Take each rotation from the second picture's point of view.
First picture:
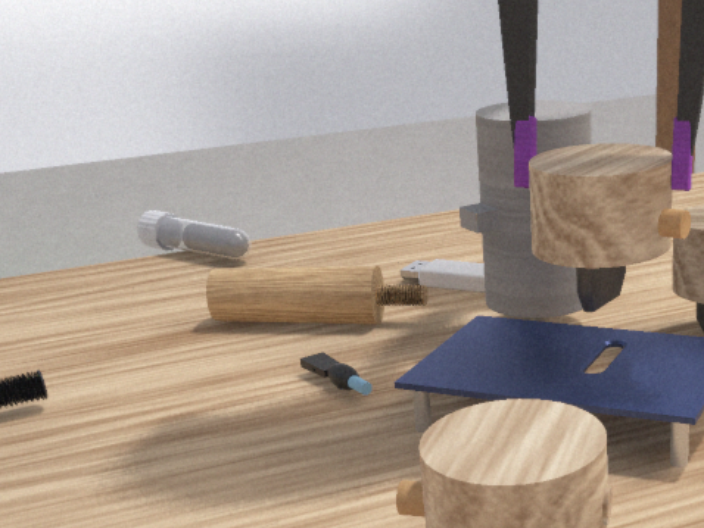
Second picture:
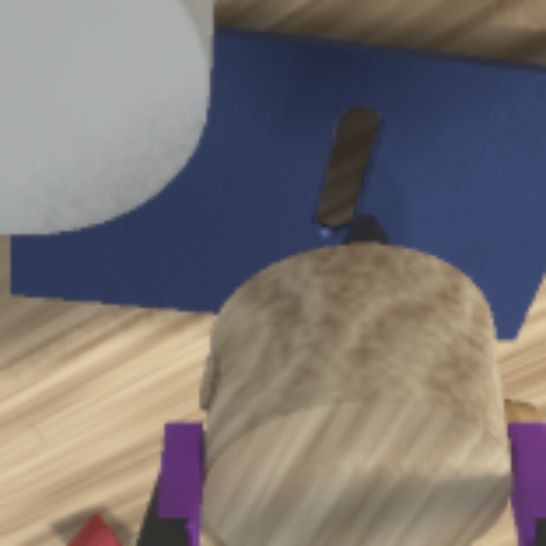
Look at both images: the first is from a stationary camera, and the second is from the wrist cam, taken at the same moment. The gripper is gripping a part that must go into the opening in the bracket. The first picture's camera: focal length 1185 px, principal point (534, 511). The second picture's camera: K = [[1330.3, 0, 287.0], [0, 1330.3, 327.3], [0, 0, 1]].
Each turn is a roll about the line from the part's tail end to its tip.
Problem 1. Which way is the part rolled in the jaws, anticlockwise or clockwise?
clockwise
